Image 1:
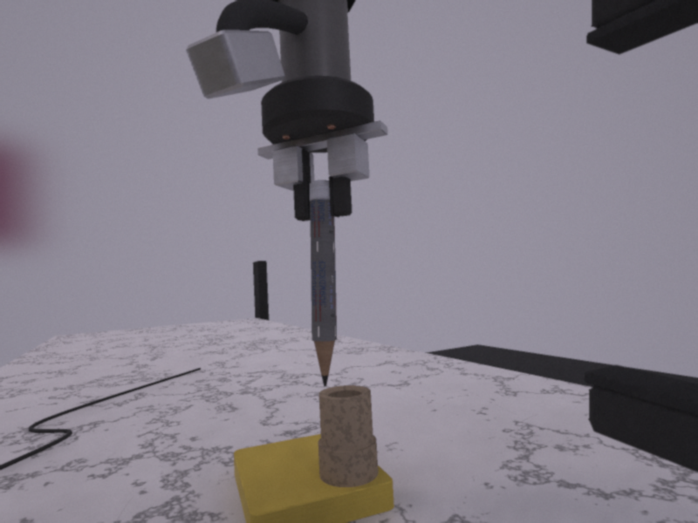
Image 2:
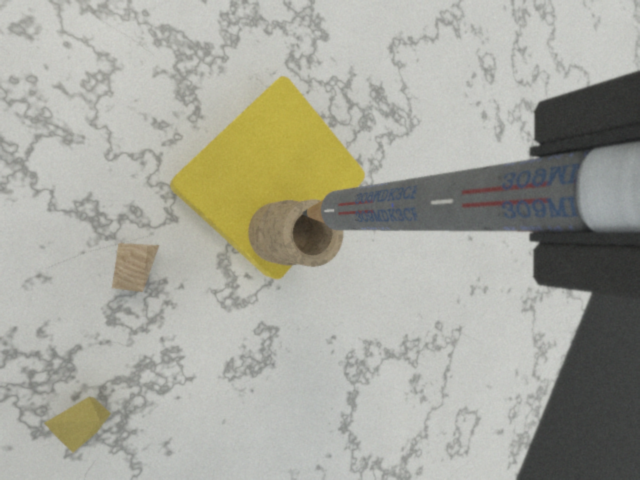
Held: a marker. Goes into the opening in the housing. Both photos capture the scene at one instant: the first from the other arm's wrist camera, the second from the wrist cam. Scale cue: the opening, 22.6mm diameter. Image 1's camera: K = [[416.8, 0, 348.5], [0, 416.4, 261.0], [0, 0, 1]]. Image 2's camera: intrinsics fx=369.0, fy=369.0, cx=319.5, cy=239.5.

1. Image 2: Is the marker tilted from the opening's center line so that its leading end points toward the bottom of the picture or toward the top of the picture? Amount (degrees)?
Up, 0.3°
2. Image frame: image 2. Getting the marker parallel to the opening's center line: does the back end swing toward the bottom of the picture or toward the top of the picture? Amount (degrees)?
Up, 0.3°
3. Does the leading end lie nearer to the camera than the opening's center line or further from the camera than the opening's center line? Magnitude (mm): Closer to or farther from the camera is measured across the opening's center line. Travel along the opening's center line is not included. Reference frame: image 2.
Nearer, 7.9 mm
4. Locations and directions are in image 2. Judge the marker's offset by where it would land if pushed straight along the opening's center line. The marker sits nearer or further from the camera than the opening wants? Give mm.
Nearer, 7.9 mm.
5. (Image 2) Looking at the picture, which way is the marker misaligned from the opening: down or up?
Up
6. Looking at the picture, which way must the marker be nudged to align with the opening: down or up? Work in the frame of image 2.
Down
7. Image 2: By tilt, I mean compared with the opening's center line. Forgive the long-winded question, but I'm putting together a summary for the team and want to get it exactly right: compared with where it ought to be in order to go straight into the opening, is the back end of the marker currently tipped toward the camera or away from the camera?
Away
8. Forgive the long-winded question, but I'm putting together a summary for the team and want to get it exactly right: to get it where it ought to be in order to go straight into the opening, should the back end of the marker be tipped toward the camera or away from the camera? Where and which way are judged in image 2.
Toward
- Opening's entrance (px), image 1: (344, 391)
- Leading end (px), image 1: (325, 386)
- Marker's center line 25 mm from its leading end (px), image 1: (324, 347)
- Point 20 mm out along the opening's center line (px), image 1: (343, 361)
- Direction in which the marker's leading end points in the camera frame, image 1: [0.02, 0.99, -0.10]
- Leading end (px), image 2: (303, 213)
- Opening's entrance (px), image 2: (314, 233)
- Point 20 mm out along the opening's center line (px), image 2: (334, 233)
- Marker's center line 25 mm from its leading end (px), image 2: (332, 210)
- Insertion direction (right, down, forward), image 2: [-0.46, -0.02, 0.89]
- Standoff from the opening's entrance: 4.9 mm
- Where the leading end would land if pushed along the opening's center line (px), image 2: (299, 213)
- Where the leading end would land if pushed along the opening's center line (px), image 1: (325, 394)
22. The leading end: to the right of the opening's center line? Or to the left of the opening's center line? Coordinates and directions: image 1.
Left
